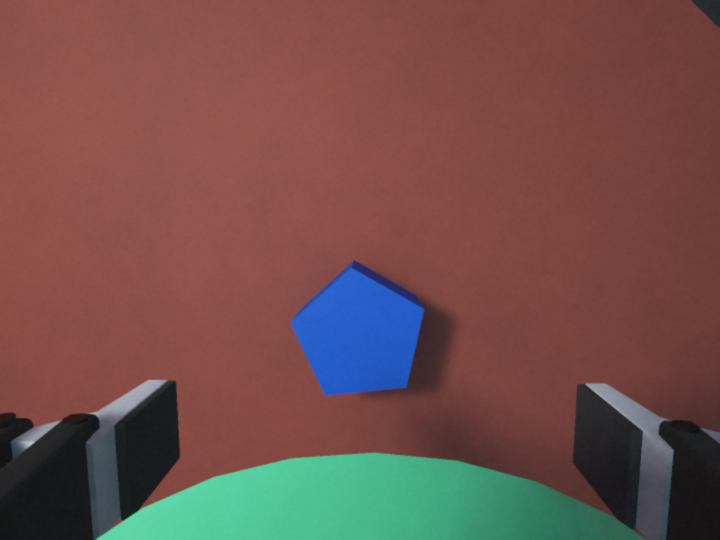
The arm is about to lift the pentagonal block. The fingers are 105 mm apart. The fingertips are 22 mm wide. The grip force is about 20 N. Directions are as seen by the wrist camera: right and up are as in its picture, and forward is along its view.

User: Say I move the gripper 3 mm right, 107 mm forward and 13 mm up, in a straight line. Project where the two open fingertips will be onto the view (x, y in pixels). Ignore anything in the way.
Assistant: (269, 323) and (480, 324)

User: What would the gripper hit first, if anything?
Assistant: Nothing

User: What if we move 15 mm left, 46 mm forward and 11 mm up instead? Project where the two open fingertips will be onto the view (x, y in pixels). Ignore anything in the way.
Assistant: (187, 349) and (474, 351)

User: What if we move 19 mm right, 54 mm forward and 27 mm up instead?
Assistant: (283, 304) and (558, 305)

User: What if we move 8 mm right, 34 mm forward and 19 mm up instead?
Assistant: (241, 330) and (550, 331)

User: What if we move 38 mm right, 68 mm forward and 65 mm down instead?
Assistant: (334, 523) and (590, 528)

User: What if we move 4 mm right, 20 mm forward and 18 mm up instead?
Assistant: (215, 341) and (554, 343)

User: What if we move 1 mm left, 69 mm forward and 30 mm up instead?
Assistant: (240, 294) and (493, 295)

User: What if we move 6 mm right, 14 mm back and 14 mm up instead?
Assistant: (180, 377) and (625, 380)

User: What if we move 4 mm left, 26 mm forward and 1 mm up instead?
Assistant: (196, 390) and (522, 393)
